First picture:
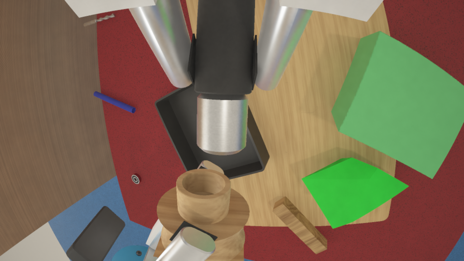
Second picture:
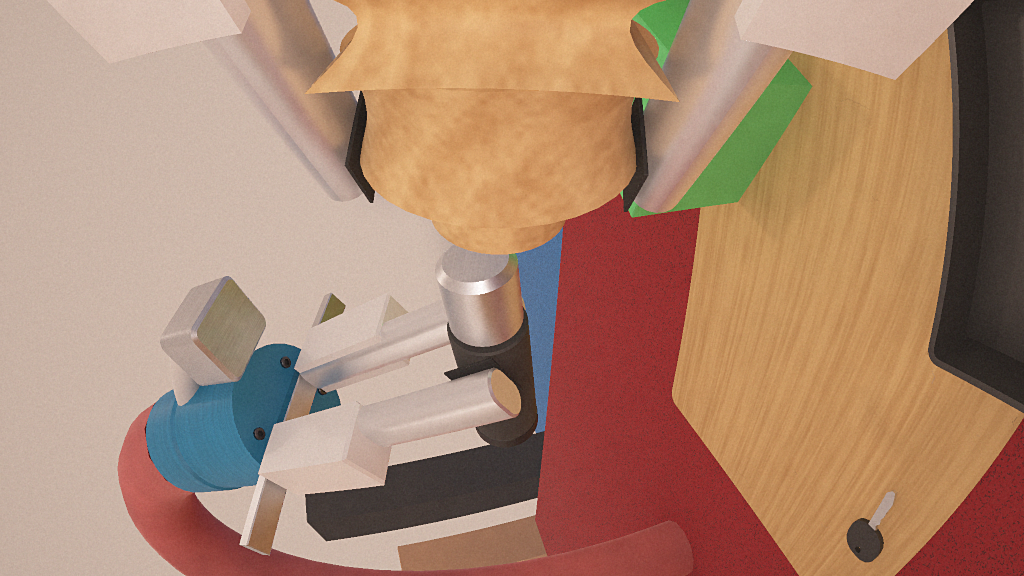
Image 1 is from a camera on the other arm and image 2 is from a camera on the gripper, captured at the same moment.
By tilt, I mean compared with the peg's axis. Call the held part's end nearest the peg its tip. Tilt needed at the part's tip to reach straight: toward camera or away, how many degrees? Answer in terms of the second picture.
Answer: Toward, 4°
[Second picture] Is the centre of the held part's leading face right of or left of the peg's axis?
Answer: Right
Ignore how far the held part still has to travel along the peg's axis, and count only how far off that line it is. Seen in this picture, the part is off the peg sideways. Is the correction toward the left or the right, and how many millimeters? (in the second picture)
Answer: Toward the left, 7 mm
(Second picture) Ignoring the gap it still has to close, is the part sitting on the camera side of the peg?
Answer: Yes
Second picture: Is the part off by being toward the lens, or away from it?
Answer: Toward the lens, 10 mm.
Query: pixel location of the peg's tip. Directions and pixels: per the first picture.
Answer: [221, 148]
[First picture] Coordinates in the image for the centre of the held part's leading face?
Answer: [203, 182]
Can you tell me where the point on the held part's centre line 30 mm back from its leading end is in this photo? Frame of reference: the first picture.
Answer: [203, 225]
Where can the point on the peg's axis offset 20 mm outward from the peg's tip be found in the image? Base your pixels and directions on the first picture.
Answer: [220, 190]
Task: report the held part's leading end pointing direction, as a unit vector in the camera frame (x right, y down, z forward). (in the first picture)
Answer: [0.08, -0.93, -0.35]
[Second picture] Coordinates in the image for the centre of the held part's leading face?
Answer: [498, 208]
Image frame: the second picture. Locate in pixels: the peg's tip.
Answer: [475, 258]
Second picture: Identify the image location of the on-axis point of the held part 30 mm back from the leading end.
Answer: [499, 65]
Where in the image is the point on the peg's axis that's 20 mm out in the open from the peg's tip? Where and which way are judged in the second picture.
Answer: [462, 189]
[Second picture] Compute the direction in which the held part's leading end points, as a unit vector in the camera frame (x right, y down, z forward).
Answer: [-0.02, 0.67, 0.74]
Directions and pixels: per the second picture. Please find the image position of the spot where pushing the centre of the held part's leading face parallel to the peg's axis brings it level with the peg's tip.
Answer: [508, 283]
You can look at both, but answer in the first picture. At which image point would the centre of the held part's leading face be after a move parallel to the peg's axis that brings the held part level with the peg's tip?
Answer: [203, 141]
